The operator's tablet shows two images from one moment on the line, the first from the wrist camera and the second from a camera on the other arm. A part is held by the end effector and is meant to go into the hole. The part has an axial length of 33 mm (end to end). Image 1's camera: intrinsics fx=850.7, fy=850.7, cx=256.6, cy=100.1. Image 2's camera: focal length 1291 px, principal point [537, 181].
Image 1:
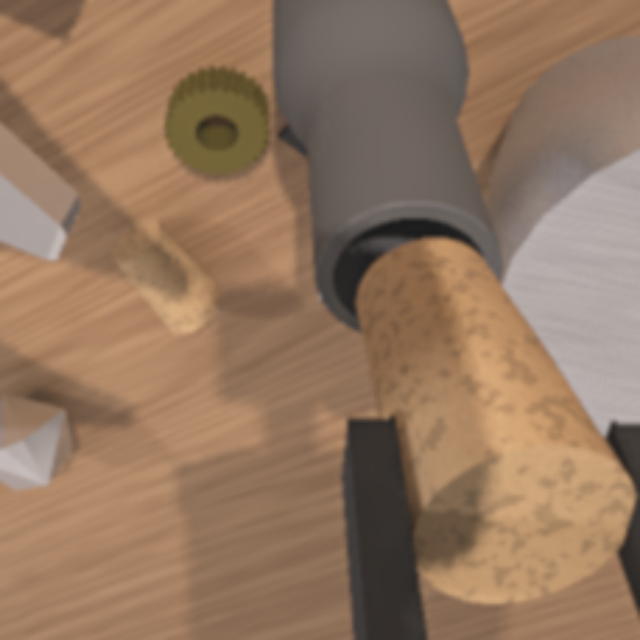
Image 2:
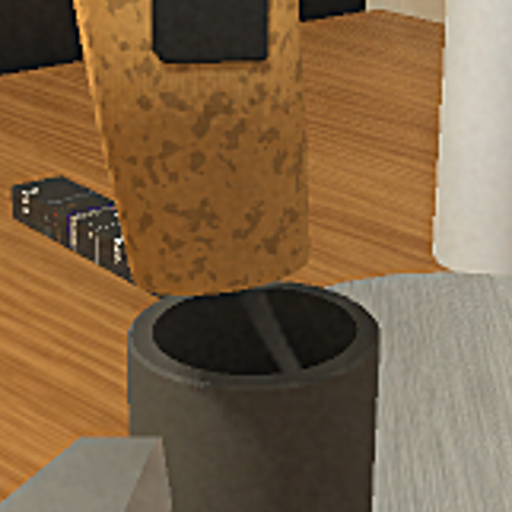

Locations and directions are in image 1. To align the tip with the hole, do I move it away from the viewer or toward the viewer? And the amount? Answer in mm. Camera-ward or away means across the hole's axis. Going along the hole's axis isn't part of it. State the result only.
3.0 mm away
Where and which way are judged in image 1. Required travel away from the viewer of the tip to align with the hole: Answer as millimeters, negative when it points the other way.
+3.0
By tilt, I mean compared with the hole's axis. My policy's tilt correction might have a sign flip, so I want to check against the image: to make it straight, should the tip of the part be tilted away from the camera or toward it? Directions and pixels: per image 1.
The tip should be tilted toward the camera.
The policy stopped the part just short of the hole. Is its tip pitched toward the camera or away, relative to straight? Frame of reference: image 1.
Its tip is pitched away from the camera.
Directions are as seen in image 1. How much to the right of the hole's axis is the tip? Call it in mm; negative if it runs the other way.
+1.5
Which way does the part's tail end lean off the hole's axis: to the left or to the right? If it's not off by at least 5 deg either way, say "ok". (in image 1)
Right
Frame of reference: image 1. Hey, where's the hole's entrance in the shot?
[408, 276]
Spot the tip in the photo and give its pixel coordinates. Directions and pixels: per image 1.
[424, 295]
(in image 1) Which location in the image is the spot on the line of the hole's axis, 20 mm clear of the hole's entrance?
[431, 399]
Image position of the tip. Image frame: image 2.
[222, 265]
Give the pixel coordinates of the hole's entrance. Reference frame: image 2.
[256, 328]
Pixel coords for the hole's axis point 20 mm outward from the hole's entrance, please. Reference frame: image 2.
[258, 141]
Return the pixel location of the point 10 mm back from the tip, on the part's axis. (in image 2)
[210, 168]
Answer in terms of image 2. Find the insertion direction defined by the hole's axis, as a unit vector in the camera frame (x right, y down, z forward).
[-0.08, 0.94, 0.32]
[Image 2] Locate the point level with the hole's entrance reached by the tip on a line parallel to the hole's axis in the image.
[222, 328]
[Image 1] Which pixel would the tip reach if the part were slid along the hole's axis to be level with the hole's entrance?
[416, 258]
